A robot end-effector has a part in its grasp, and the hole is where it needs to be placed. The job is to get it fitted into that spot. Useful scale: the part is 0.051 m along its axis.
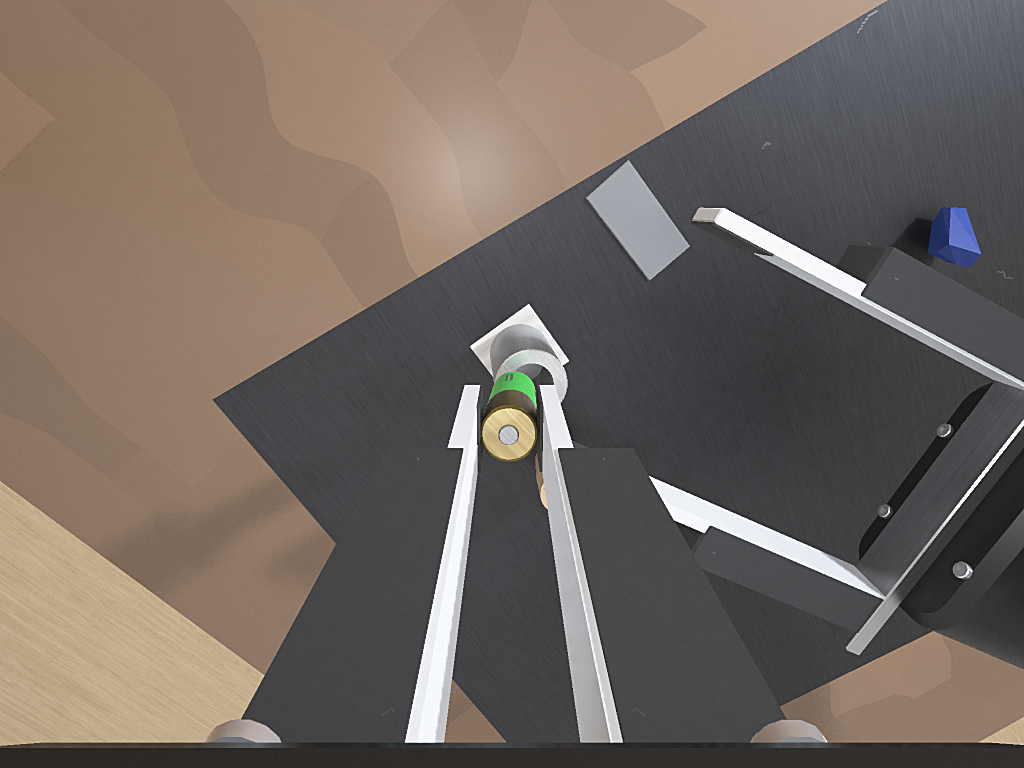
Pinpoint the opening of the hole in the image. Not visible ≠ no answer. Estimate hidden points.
[531, 385]
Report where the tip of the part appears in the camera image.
[513, 392]
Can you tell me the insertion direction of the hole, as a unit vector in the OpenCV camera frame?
[-0.07, -0.29, 0.95]
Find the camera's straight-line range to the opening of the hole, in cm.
19.6 cm
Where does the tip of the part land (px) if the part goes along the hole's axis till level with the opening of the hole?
[511, 385]
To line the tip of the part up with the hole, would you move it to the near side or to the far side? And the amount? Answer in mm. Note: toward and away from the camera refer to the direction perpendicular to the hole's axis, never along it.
Far side, 2.1 mm
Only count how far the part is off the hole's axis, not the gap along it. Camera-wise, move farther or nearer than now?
Farther
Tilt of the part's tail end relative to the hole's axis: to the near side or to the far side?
Near side
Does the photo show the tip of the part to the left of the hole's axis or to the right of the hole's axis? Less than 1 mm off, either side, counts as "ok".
Left
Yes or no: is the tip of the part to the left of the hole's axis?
Yes
